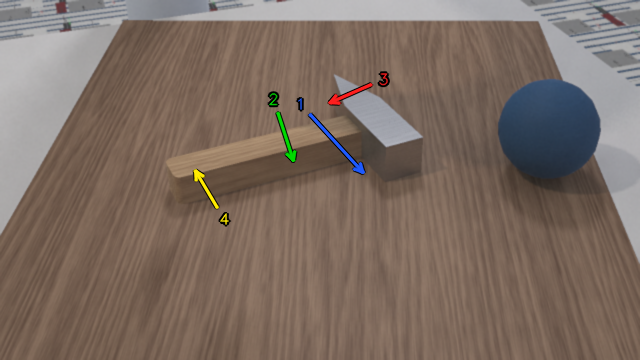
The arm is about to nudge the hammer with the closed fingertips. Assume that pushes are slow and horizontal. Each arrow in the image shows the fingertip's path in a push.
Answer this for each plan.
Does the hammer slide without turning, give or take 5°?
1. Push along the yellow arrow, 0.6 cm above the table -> No.
